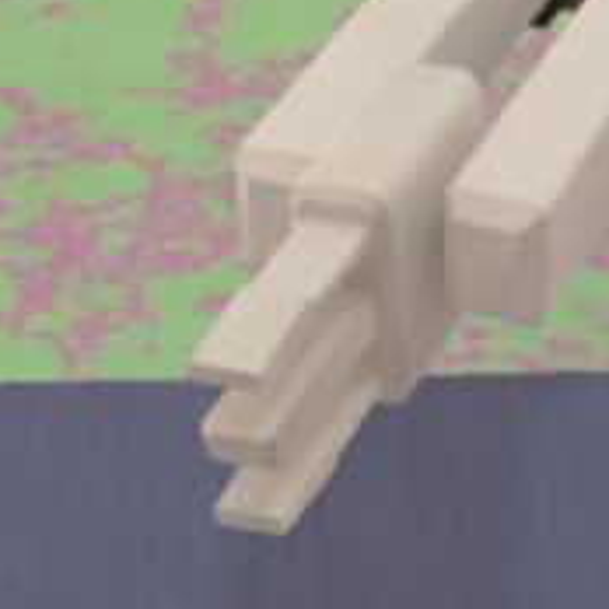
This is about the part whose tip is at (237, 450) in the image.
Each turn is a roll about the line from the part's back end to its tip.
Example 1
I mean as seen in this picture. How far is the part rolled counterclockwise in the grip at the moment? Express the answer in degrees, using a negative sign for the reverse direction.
+4.7

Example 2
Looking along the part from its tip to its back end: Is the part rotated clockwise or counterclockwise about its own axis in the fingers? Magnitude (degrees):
Counterclockwise, 4.7 deg
